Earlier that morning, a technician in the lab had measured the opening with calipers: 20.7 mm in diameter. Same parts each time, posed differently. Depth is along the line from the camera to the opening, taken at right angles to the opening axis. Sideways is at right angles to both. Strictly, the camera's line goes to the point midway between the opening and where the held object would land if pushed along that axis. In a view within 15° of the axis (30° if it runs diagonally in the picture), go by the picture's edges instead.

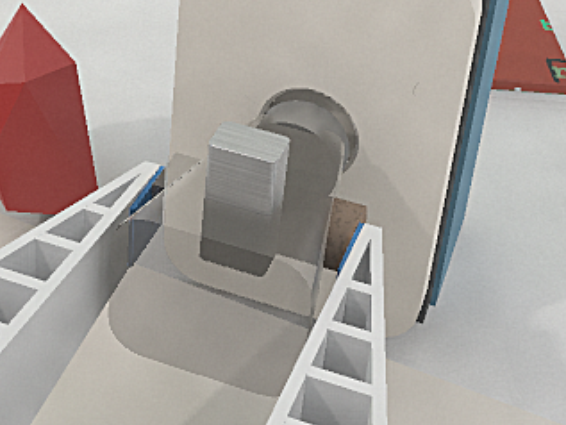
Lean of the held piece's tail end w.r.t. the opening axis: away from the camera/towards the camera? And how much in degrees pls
Away, 0.2°
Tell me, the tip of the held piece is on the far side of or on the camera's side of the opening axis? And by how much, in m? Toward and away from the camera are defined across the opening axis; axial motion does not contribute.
0.000 m
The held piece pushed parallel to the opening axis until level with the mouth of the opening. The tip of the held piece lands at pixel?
(308,134)

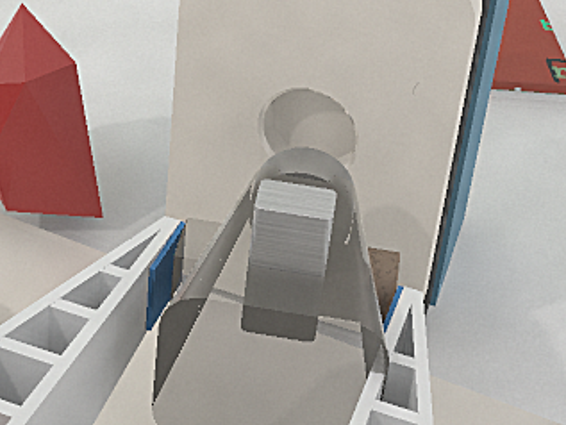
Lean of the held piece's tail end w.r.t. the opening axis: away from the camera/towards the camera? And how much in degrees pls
Towards, 5.7°
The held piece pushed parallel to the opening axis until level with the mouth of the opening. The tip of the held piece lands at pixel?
(329,144)

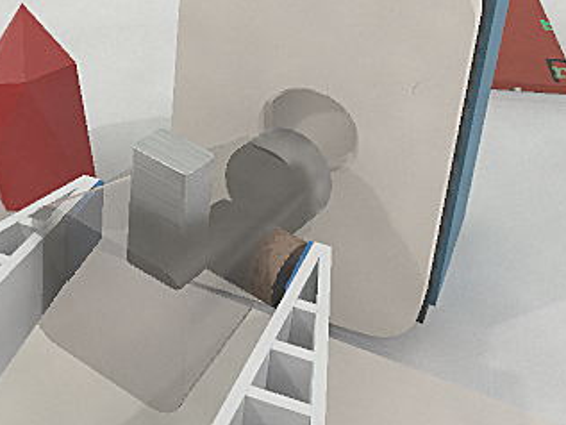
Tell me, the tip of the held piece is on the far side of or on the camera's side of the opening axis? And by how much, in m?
Far side, 0.003 m
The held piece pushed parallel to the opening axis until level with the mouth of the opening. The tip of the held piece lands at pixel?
(307,146)

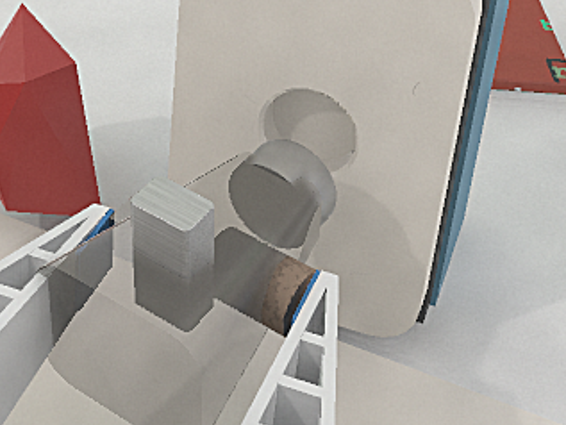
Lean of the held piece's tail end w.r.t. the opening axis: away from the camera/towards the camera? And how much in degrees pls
Away, 12.1°
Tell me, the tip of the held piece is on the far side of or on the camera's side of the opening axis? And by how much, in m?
Far side, 0.002 m
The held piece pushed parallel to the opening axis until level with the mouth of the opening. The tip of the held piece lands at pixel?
(314,147)

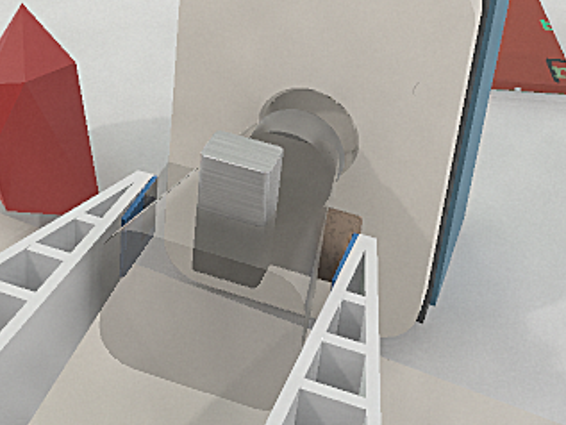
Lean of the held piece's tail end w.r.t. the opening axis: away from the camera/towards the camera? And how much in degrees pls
0.0°
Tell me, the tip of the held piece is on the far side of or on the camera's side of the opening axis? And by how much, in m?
0.000 m
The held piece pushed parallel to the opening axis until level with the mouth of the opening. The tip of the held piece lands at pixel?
(307,134)

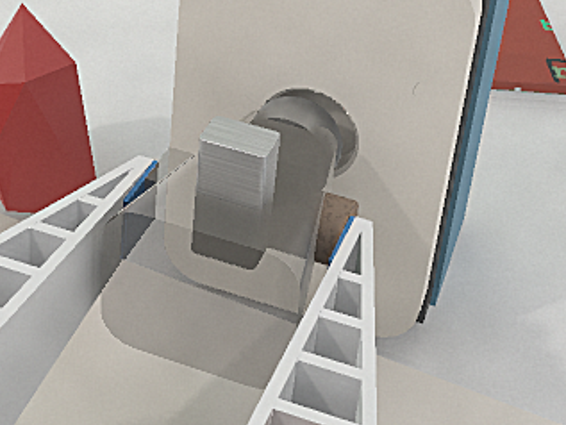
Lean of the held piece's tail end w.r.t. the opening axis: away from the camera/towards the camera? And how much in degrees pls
Away, 0.5°
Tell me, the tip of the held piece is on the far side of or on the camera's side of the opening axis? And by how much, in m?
Far side, 0.001 m
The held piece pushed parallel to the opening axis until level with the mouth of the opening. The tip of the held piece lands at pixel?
(299,133)

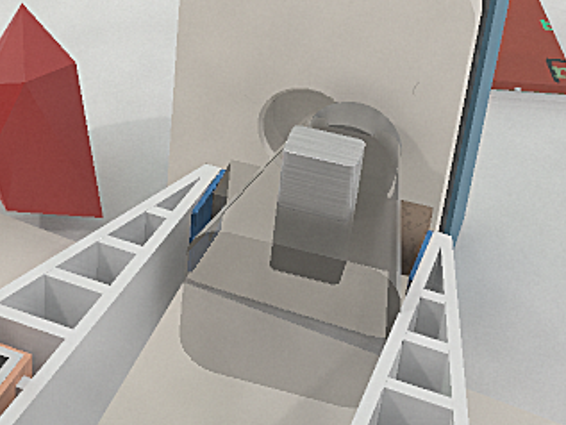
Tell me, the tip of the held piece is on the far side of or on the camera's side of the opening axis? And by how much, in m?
Camera's side, 0.007 m
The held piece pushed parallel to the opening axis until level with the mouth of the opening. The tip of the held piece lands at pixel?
(360,130)
